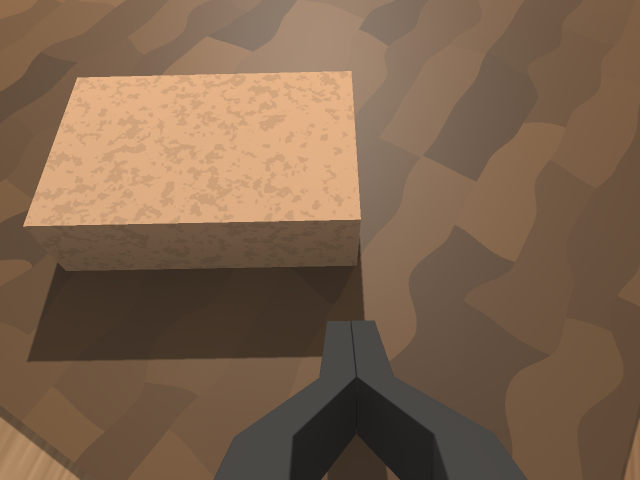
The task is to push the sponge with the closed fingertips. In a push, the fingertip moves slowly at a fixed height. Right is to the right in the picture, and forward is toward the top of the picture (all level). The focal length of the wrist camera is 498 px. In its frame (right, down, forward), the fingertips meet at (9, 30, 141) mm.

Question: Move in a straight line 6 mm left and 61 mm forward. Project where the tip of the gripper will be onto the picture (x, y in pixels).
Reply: (329, 178)

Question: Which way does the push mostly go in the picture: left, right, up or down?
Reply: up

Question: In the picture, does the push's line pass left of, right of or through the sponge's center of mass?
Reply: Right of it

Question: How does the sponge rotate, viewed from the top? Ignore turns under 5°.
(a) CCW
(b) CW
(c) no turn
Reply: a
